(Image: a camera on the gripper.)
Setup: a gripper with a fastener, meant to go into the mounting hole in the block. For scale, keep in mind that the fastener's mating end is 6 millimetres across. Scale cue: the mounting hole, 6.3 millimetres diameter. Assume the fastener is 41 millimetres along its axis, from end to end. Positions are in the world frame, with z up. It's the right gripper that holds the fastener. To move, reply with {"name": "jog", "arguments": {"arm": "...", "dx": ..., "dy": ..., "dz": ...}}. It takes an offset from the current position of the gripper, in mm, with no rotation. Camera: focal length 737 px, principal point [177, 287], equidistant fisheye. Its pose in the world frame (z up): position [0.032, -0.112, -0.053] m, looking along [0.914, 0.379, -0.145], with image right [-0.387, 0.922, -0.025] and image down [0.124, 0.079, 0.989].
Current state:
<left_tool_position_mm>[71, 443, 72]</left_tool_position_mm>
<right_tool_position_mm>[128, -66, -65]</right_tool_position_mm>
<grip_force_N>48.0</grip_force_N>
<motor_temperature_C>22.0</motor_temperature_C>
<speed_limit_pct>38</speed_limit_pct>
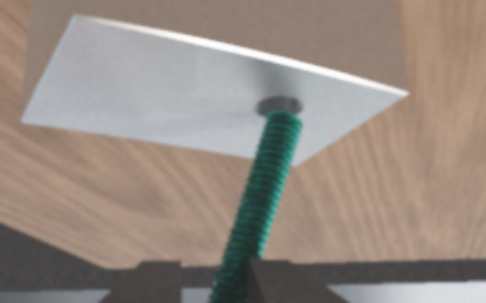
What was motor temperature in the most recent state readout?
22.0 C
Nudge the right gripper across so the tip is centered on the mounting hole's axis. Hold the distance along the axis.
{"name": "jog", "arguments": {"arm": "right", "dx": -1, "dy": -2, "dz": 0}}
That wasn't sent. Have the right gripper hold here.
{"name": "jog", "arguments": {"arm": "right", "dx": 0, "dy": 0, "dz": 0}}
